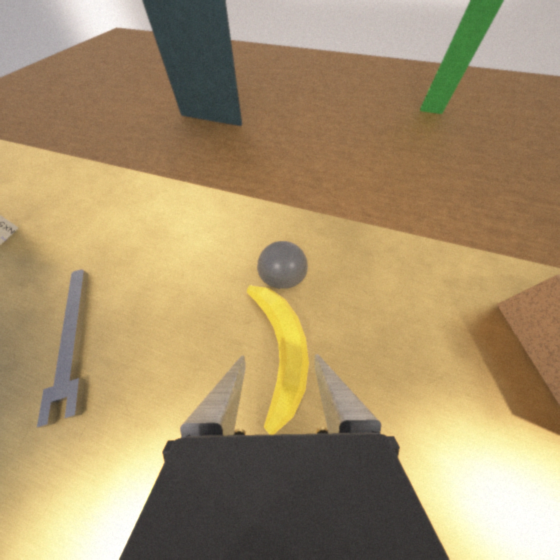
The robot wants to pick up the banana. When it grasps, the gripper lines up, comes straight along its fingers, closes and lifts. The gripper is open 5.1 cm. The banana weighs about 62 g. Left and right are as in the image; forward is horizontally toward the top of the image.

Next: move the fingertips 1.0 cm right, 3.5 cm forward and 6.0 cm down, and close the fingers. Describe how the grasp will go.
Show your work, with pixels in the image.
Open fingertips: (265, 337) and (313, 336)
Their height above the table: 0.9 cm
Way in: clear.
The fingers overlap it by 2.8 cm from their tips.
Width at the pads: 3.1 cm
Once gripped, the pads press on it about 5° from head-on.
Weight: about 62 g
Center of mass: (283, 342)
The pads can hold that.
Answer: It's held firmly, and lifts cleanly.
